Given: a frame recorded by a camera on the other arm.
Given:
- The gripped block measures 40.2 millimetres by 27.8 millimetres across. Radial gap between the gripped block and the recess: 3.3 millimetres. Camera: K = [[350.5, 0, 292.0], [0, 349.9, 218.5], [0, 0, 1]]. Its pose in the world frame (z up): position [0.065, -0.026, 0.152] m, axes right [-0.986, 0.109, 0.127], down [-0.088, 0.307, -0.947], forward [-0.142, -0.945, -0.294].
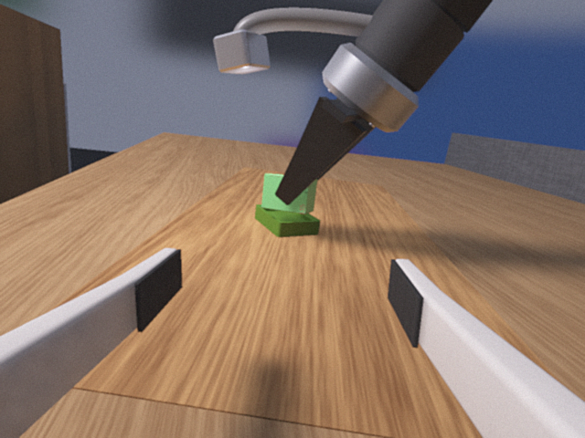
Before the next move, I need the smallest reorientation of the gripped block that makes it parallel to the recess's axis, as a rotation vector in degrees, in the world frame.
[-9, 0, 0]
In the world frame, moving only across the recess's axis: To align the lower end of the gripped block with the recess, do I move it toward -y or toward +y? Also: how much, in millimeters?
Can't tell exactly from this view: probably between 29.0 mm -y and 15.0 mm -y. I'd look again from closer, or from another side.
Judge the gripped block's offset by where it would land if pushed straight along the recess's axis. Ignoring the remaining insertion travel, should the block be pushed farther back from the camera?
Yes.
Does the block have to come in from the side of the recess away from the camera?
No
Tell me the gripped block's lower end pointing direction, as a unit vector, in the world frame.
[0.00, 0.16, -0.99]
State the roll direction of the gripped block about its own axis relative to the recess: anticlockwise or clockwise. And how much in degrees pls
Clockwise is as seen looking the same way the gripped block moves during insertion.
42° anticlockwise
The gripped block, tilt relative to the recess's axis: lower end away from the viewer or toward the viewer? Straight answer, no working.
toward
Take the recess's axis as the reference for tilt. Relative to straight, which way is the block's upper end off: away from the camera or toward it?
Its upper end is off away from the camera.
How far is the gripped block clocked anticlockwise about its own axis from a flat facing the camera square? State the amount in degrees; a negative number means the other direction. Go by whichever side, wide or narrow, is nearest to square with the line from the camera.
-19
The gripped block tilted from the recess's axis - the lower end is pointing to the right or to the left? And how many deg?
1° right
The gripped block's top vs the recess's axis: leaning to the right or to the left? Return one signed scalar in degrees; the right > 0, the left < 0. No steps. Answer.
-1
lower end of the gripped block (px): (288, 209)
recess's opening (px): (287, 212)
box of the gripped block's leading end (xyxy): [262, 205, 312, 214]
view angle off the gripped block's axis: 83°
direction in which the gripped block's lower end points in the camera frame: [-0.11, 0.98, 0.14]
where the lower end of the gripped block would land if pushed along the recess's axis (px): (286, 218)
